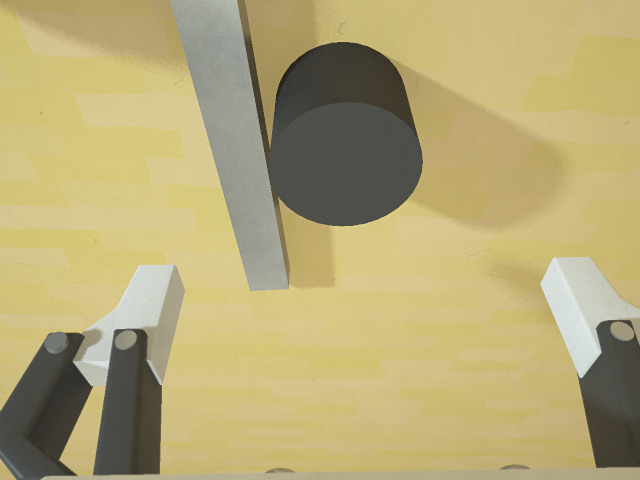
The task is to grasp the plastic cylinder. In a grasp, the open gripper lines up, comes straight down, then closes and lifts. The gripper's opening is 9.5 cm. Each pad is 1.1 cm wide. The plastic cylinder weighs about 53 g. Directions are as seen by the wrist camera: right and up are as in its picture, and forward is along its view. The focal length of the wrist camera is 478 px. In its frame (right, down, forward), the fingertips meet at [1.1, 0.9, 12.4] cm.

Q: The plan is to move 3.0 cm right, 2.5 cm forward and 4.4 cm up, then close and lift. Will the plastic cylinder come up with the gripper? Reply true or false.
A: false

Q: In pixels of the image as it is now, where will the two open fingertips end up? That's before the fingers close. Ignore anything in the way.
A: [299, 133] and [603, 126]

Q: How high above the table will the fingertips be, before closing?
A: 2.1 cm
